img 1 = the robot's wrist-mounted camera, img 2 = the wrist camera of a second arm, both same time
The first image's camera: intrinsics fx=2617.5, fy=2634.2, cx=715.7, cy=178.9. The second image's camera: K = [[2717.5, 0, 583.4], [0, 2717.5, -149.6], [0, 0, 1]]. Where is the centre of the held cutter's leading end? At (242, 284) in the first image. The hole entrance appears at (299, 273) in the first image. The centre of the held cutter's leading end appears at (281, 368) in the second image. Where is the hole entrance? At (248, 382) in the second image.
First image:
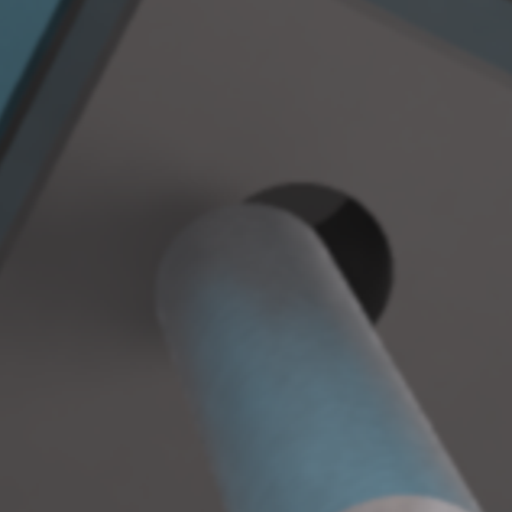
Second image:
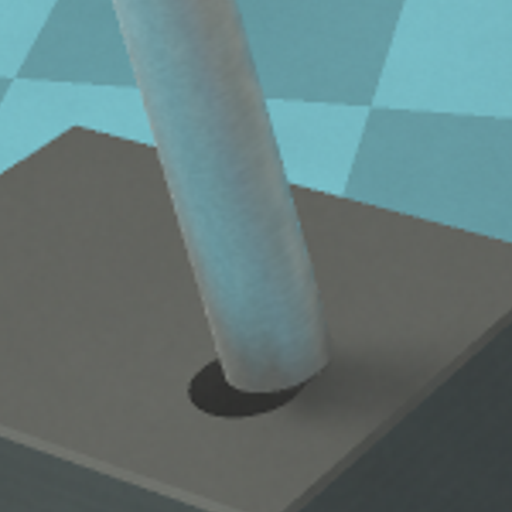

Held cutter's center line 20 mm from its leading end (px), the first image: (288, 382)
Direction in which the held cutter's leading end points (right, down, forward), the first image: [-0.30, -0.25, 0.92]
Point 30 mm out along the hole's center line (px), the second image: (206, 129)
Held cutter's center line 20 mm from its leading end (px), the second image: (234, 204)
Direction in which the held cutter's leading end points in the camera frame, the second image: [0.20, 0.90, 0.39]
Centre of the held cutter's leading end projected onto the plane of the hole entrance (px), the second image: (283, 380)
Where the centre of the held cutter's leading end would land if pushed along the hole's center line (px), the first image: (241, 277)
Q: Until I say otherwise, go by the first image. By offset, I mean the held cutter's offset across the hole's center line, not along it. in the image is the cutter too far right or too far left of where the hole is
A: too far left
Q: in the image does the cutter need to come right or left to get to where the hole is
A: right
